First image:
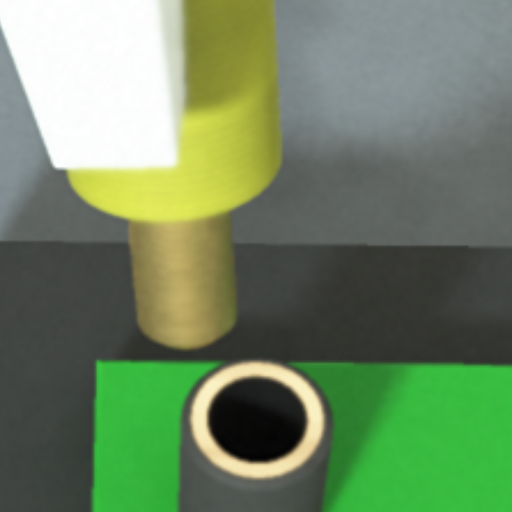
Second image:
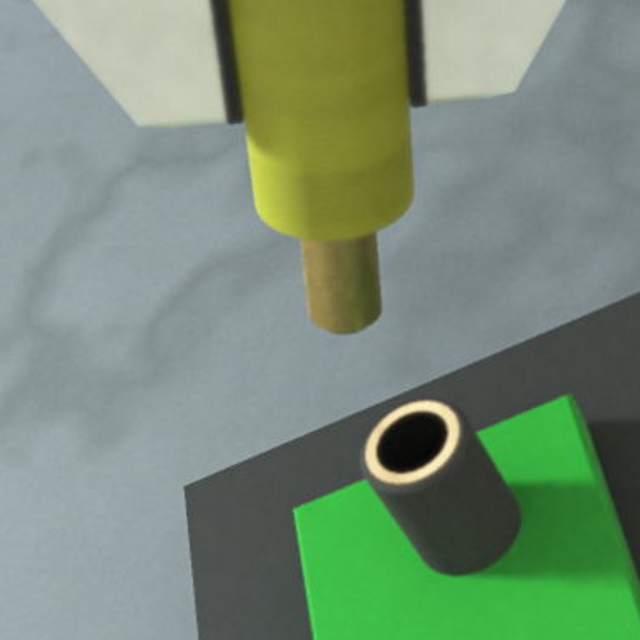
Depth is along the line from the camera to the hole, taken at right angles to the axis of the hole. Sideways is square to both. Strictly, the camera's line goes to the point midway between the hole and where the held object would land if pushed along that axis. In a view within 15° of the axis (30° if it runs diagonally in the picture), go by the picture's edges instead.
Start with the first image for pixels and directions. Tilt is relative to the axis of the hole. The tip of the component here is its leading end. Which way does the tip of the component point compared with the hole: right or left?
Right
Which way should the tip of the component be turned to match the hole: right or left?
Left
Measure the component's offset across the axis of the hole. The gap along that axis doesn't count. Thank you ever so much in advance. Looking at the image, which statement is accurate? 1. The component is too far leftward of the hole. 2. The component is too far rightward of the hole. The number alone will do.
1
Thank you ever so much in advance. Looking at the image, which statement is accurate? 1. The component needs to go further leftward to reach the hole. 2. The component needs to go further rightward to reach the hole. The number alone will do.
2
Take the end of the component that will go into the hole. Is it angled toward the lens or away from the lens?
Toward the lens
